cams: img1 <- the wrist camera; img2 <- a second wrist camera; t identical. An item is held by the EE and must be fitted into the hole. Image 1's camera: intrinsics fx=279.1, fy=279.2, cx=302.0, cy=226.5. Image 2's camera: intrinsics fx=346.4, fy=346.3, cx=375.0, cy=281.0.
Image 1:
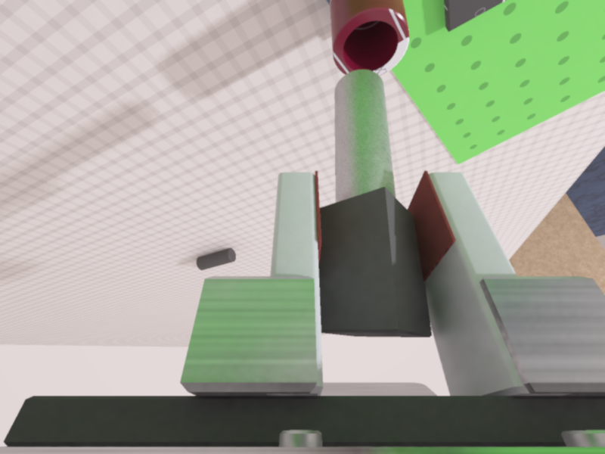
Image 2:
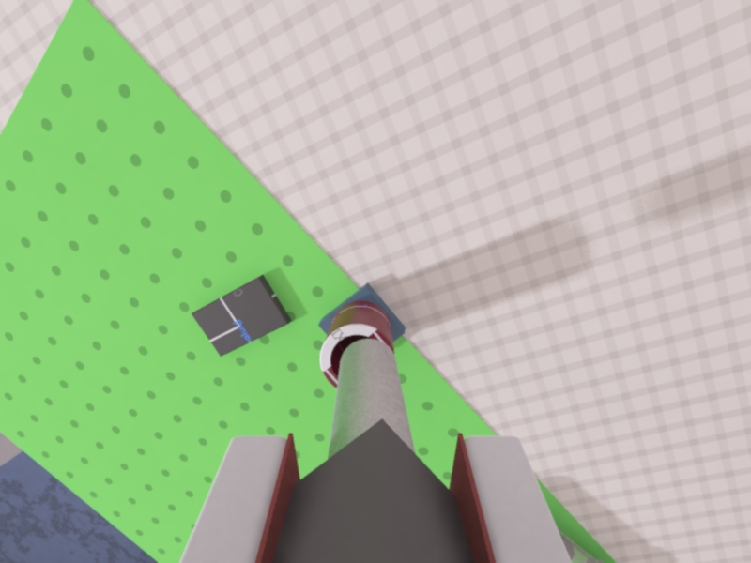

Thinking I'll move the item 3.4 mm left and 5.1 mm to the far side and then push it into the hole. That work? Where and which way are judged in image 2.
Not yet. Swing the item's back end 2° left and 2° to the near side, pivoting on its tip. Then make that move, and push it straight in.
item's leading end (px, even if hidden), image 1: (358, 88)
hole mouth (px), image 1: (370, 48)
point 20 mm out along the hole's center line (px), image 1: (375, 94)
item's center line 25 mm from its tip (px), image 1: (362, 147)
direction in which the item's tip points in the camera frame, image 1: [0.04, -0.92, 0.40]
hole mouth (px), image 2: (357, 360)
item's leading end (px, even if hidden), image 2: (368, 362)
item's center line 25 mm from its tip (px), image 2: (370, 413)
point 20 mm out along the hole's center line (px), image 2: (353, 390)
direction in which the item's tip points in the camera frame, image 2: [-0.04, -0.23, 0.97]
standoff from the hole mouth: 12.2 mm
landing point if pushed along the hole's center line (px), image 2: (368, 346)
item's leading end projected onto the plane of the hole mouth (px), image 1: (356, 61)
